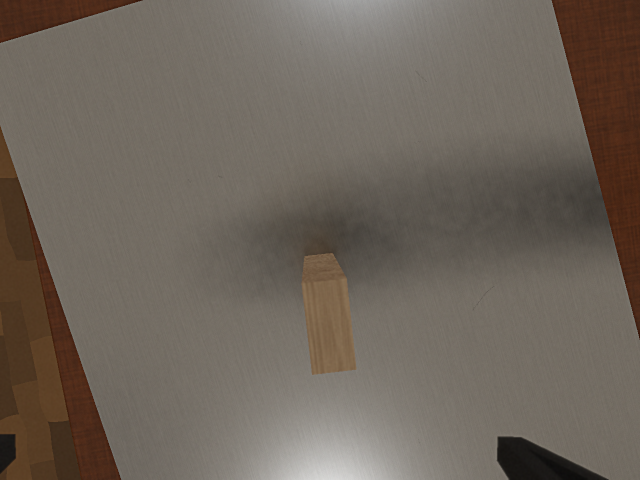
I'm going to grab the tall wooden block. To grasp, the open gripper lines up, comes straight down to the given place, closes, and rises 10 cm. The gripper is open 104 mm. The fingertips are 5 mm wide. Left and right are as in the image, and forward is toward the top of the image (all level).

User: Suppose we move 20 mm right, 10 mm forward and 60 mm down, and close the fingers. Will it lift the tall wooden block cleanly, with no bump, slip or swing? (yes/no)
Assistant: no

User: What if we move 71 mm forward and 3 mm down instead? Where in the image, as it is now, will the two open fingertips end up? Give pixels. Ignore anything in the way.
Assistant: [11, 113] and [499, 123]

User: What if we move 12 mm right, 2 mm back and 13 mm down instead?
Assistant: [100, 426] and [526, 428]
